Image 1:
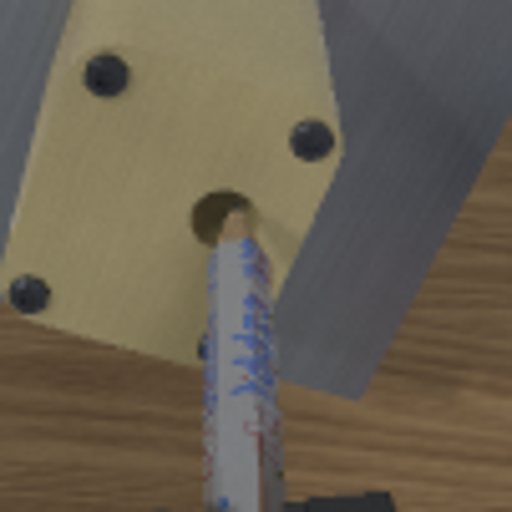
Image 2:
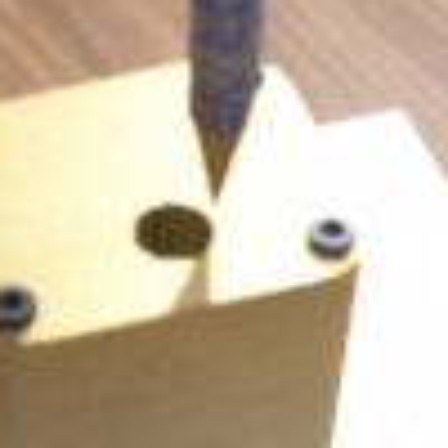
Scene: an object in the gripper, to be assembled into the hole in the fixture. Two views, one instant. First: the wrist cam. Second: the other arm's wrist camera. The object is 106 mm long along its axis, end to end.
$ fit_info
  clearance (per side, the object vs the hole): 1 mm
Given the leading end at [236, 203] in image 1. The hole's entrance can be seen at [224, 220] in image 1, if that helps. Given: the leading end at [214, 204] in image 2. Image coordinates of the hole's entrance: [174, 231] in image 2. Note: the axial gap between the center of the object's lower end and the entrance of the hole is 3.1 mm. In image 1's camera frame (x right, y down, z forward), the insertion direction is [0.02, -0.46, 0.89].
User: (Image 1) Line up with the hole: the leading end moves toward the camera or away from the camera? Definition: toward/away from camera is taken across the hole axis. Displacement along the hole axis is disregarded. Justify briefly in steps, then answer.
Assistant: Image 1: leading end at [236, 203], hole at [224, 220]
Image 2: leading end at [214, 204], hole at [174, 231]
Let g be the gap along the axis, d the offset away from image 1's camera, and s the offset to the right in image 1
s ≈ 1.8 mm
In image 1 it looks -2.4 mm out along the axis: 0.55 g + 0.84 d - 0.01 s = -2.4
In image 2 it looks 3.5 mm out along the axis: 0.7 g - 0.47 d - 0.53 s = 3.5
Solving: g = 3.1 mm, d = -4.9 mm
So: away
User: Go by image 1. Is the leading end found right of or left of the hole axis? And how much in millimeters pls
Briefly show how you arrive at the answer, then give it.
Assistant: Leading end at [236, 203], hole at [224, 220]
Gap along the axis ≈ 3.1 mm
Pushed straight in, it lands at [236, 192]
Its miss has a component of 12.0 px right
Scale that way ≈ 6.58 px/mm
Offset = 12.0 / 6.58 = 1.8 mm
So: 1.8 mm right
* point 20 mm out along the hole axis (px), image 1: [225, 299]
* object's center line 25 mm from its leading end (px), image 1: [239, 305]
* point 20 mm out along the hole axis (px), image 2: [179, 111]
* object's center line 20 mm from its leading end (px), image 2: [223, 81]
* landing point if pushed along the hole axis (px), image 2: [213, 222]
